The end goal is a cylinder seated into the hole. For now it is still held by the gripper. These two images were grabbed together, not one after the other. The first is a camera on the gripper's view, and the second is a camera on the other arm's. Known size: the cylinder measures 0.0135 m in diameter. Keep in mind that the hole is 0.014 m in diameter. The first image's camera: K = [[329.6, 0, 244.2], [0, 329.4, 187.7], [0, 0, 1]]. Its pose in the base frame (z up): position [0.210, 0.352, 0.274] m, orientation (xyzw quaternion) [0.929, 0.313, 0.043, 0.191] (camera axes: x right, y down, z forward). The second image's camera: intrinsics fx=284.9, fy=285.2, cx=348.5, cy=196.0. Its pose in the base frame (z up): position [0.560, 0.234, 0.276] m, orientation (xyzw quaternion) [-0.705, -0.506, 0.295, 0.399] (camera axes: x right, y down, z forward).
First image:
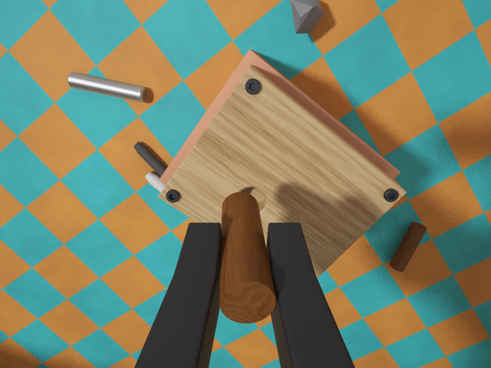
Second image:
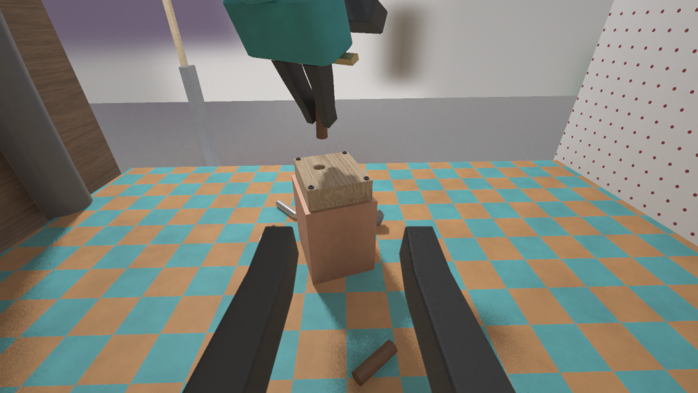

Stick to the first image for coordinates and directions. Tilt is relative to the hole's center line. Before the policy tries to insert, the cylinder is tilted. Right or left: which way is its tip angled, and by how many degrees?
Left, 5.4 degrees
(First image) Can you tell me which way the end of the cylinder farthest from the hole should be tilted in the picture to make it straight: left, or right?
Left
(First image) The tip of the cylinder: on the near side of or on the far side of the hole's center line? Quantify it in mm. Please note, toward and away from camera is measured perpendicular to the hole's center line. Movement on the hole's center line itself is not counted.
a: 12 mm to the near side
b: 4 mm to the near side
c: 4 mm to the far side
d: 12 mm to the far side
a
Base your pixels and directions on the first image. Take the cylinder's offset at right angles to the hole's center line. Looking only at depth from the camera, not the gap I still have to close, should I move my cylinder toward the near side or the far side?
Toward the far side.
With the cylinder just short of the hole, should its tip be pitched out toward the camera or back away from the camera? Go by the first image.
Back away from the camera
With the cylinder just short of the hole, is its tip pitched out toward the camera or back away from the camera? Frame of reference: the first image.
Out toward the camera
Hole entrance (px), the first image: (251, 201)
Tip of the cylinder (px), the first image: (240, 208)
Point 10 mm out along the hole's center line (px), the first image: (250, 211)
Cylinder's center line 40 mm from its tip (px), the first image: (246, 283)
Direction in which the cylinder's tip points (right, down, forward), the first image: [-0.05, -0.43, 0.90]
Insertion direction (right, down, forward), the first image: [0.04, -0.38, 0.92]
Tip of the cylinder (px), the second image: (322, 136)
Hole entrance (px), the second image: (319, 166)
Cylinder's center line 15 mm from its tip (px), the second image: (321, 124)
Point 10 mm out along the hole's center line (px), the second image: (318, 159)
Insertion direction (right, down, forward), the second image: [0.01, 0.86, 0.51]
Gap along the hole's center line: 33 mm
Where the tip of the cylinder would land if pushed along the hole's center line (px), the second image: (323, 162)
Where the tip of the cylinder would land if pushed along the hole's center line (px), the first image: (243, 176)
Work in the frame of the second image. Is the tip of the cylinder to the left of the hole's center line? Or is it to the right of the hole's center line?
Right
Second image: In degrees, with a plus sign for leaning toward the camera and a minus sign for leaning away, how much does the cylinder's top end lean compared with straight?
+5.8°
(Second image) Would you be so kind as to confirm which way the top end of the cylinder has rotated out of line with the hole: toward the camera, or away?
Toward
